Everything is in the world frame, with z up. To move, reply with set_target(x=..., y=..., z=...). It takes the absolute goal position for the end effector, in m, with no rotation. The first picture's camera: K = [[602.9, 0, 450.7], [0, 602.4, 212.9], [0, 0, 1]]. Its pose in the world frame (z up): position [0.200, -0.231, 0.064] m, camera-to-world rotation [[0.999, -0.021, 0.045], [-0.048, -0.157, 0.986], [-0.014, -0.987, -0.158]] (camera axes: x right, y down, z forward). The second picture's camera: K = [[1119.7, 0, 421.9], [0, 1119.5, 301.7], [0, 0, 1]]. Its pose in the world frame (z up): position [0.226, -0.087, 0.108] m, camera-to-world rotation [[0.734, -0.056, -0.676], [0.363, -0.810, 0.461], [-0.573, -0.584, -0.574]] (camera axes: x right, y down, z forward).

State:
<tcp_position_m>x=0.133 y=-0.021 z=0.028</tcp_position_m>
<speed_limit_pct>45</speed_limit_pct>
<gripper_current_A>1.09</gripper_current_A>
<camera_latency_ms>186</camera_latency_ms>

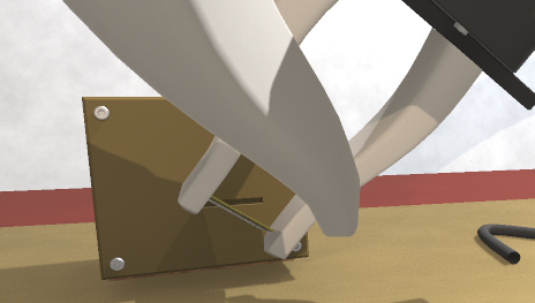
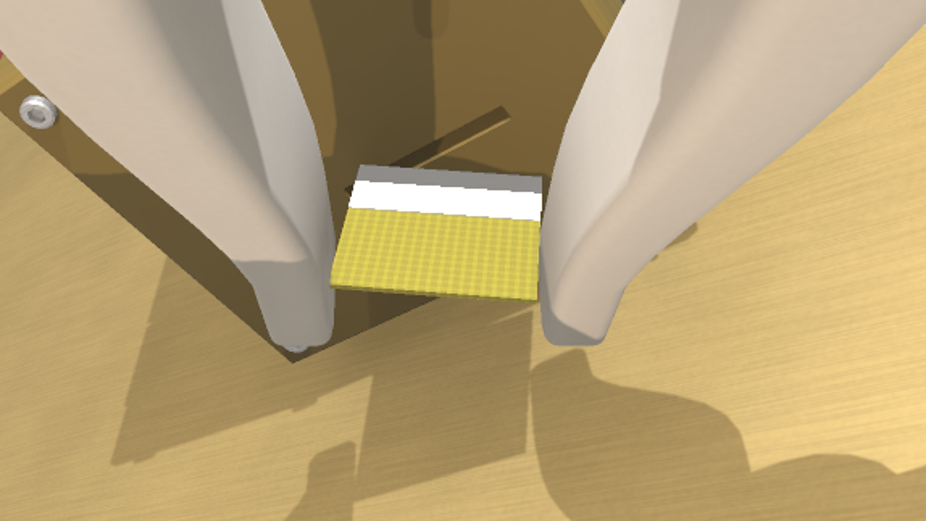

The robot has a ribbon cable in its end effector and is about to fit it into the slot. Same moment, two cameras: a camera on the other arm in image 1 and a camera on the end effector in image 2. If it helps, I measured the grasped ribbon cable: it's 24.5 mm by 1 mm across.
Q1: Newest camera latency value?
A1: 186 ms
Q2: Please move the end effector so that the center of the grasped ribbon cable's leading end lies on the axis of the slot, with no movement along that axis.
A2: set_target(x=0.131, y=-0.022, z=0.032)
